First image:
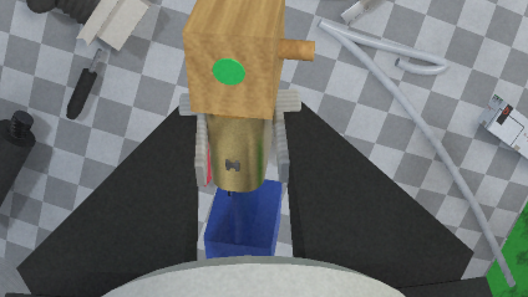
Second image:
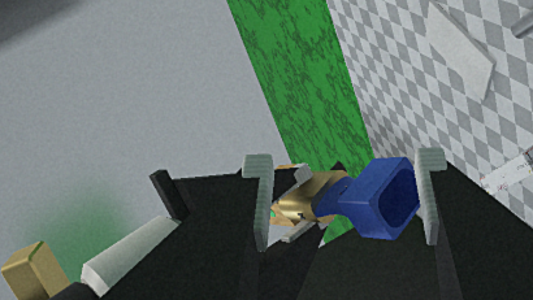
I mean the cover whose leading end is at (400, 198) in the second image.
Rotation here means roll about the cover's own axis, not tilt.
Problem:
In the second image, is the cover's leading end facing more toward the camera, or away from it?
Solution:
toward

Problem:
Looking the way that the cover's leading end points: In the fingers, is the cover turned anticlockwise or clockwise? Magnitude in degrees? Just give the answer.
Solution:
11.5 degrees clockwise

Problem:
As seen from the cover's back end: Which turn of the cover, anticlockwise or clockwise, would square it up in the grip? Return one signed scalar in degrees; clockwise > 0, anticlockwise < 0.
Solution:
-11.5

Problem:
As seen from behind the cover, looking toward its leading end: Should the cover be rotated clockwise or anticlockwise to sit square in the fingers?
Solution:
anticlockwise
